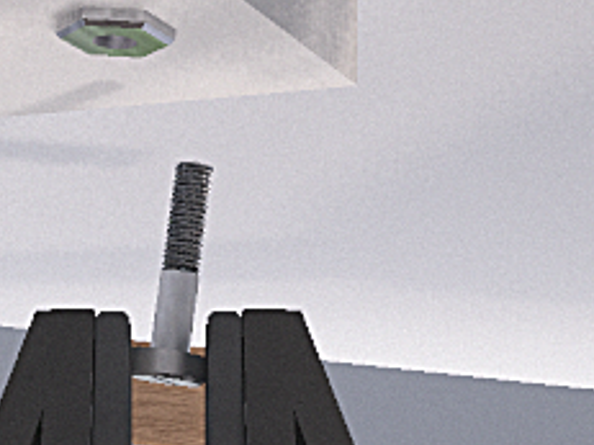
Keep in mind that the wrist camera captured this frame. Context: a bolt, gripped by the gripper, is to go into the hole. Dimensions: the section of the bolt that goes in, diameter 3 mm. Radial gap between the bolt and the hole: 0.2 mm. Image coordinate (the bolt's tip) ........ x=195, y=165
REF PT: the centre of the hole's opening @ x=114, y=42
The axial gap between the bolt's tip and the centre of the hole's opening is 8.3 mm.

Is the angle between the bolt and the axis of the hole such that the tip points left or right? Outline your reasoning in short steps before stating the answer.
Tip at x=195, y=165
10 mm back along its center line: x=177, y=295
If it were straight, that would be at x=188, y=297
The difference has a component of 11.1 px left
At about 13.53 px/mm, that's 11.1 / 13.53 = 0.8 mm
Its tail end leans asin(0.8 / 10) = 5° that way, so its tip points right
So: Right

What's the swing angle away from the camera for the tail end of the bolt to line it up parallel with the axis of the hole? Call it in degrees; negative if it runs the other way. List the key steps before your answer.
If it were straight, the bolt would be seen about 77° from end-on
It's seen about 76° from end-on
Its tail end leans 77 - 76 = 1° toward the camera, so its tip points away from the camera
So: 1

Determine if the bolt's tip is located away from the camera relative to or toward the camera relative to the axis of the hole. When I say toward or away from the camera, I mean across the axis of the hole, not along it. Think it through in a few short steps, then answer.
Tip at x=195, y=165, hole at x=114, y=42
Gap along the axis ≈ 8.3 mm
Pushed straight in, it lands at x=200, y=61
Its miss has a component of 14.2 px away from the camera
Scale that way ≈ 3.93 px/mm
Offset = 14.2 / 3.93 = 3.6 mm
So: Away

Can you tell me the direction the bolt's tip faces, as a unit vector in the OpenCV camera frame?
[0.14, -0.94, 0.31]

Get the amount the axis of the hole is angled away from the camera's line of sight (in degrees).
72 degrees

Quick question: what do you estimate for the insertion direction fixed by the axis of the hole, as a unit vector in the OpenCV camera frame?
[0.06, -0.96, 0.29]

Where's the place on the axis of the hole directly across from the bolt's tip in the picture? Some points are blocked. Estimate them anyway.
x=106, y=149

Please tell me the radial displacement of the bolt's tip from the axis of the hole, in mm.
7.6 mm
